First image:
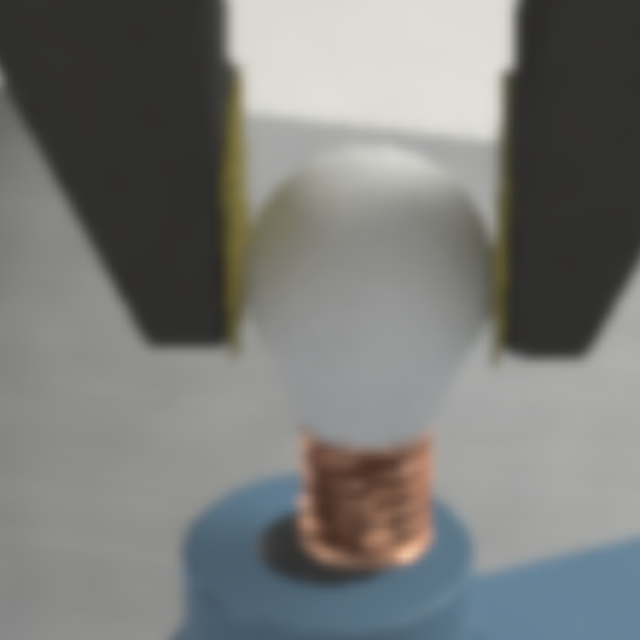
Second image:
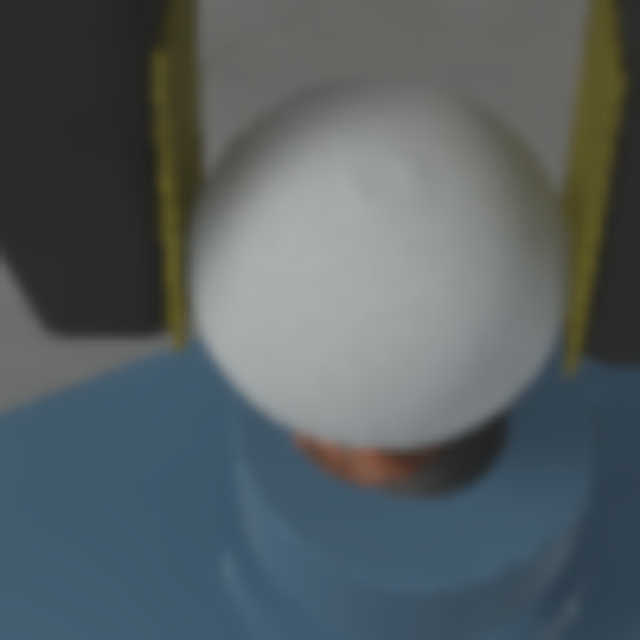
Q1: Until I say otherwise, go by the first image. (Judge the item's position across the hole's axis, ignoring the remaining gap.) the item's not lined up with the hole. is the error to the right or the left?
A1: to the right
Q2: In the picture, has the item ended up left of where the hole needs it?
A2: No
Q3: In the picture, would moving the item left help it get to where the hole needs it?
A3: Yes
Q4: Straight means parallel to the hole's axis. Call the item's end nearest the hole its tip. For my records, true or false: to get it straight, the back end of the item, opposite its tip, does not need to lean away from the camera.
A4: True
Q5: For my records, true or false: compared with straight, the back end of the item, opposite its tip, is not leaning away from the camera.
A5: False
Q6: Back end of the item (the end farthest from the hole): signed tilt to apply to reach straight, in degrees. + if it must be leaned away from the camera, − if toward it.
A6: -5.6°
